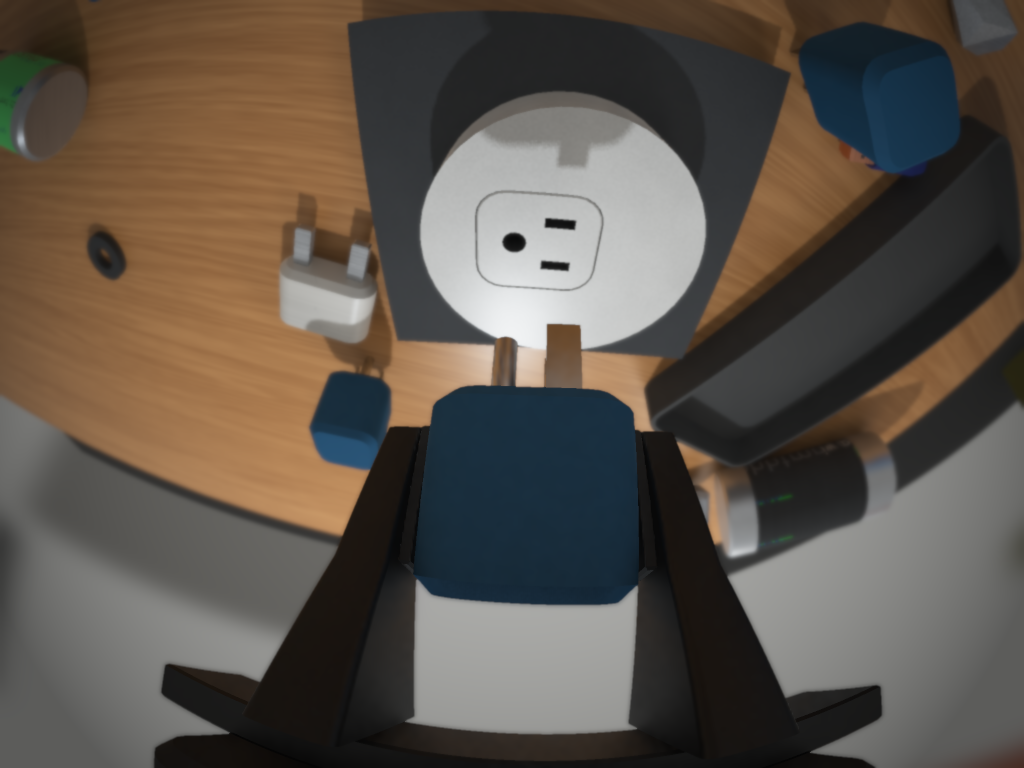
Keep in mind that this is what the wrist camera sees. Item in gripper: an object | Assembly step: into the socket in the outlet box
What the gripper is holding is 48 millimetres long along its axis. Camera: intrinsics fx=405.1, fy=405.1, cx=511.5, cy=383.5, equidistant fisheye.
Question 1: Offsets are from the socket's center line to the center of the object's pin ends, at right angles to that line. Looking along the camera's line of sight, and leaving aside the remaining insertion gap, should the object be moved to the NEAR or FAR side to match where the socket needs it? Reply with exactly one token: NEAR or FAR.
NEAR
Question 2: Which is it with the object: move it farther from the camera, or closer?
Move it closer to the camera, 3.6 mm.
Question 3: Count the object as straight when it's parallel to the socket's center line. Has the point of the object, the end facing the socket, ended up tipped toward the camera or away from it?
Toward the camera
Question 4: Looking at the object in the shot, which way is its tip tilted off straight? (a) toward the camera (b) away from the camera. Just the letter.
a
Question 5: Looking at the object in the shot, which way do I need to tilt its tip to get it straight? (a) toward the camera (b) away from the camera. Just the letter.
b
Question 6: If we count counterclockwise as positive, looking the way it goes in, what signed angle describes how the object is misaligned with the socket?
4°
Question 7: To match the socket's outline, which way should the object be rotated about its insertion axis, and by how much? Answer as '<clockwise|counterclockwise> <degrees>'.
clockwise 4
